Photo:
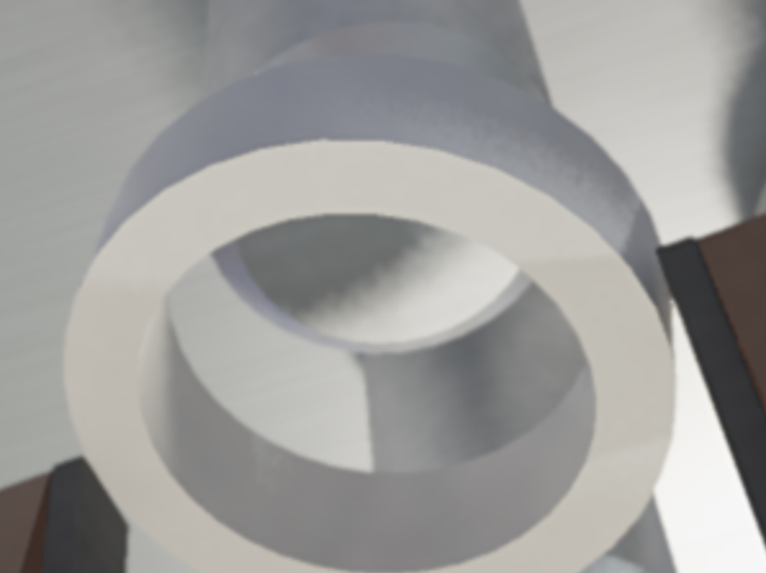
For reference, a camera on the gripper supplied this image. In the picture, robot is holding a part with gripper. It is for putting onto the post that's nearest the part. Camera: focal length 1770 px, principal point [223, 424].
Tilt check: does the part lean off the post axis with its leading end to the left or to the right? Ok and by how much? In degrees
right, 9 deg

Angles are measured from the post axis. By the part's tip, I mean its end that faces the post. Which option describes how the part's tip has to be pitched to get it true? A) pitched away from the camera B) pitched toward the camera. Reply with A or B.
A

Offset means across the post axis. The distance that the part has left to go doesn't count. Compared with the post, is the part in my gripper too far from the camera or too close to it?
It's too far from the camera.

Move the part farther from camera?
No

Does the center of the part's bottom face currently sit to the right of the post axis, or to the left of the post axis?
left

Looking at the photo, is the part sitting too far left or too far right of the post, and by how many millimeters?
Too far left, 0.9 mm
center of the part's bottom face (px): [378, 309]
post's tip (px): [385, 214]
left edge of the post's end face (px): [234, 233]
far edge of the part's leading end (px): [405, 521]
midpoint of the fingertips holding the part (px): [376, 391]
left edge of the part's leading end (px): [105, 317]
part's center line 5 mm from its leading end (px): [369, 367]
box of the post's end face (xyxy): [232, 73, 537, 342]
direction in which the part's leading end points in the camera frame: [0.16, -0.63, 0.76]
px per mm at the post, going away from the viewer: 15.8
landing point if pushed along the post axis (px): [370, 235]
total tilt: 9 deg
